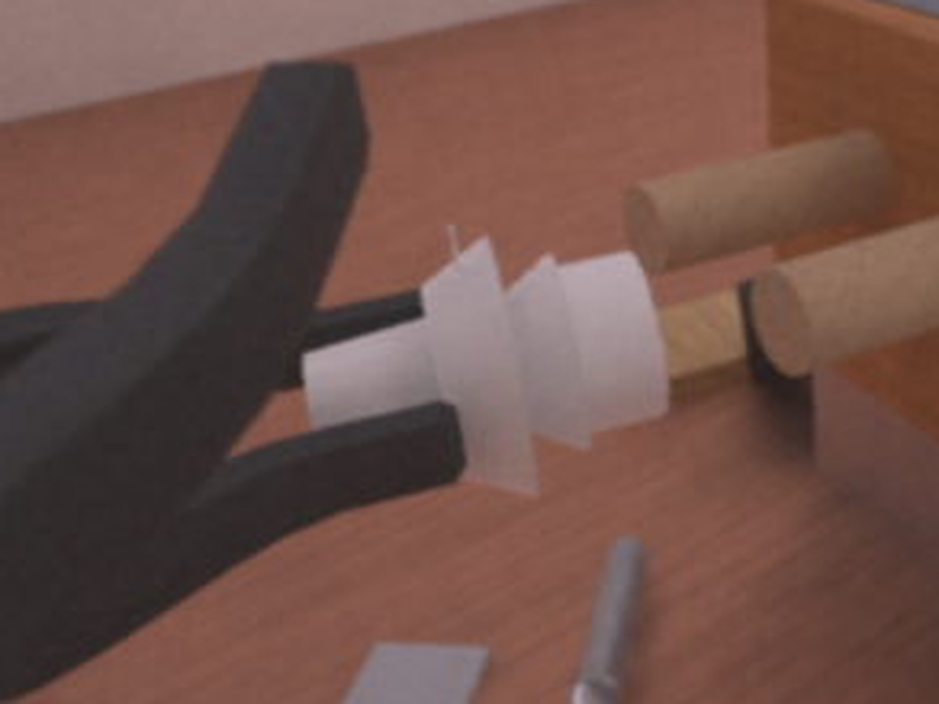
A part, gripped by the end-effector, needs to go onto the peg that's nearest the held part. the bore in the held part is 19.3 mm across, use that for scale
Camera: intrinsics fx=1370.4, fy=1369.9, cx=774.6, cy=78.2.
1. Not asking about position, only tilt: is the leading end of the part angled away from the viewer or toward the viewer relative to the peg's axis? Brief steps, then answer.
If it were straight, the part would be seen about 67° from end-on
It's seen about 81° from end-on
Its tail end leans 81 - 67 = 14° away from the viewer, so its leading end points toward the viewer
So: Toward

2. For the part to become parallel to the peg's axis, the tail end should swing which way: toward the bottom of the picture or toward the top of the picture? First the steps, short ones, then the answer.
Leading end at (646, 332)
50 mm back along its center line: (326, 407)
If it were straight, that would be at (336, 427)
The difference has a component of 24.4 px toward the top of the picture
At about 6.85 px/mm, that's 24.4 / 6.85 = 3.6 mm
Its tail end leans asin(3.6 / 50) = 4° that way, so its leading end points toward the bottom of the picture
So: Down

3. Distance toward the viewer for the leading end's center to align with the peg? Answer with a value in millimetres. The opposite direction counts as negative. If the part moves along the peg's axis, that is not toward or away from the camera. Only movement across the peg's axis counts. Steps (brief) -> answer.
Leading end at (646, 332), peg at (781, 321)
Gap along the axis ≈ 18.0 mm
Pushed straight on, it lands at (740, 303)
Its miss has a component of 33.2 px away from the viewer
Scale that way ≈ 2.85 px/mm
Offset = 33.2 / 2.85 = 11.6 mm
So: +11.6
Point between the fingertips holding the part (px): (449, 375)
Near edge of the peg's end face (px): (807, 314)
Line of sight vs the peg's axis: 61°
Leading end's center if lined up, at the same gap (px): (683, 353)
